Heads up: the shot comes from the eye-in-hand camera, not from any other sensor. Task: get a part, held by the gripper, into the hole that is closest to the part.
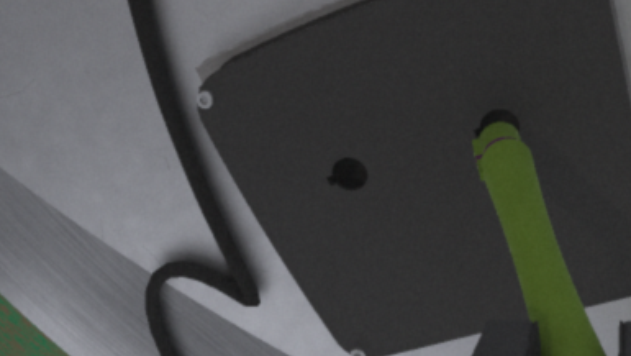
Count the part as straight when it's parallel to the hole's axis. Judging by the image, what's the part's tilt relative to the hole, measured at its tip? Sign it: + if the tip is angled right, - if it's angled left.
-12°
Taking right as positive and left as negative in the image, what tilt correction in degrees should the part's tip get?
12°
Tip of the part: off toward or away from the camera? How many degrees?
Toward, 6°
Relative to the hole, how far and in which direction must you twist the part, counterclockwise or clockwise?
Twist it 11° counterclockwise.
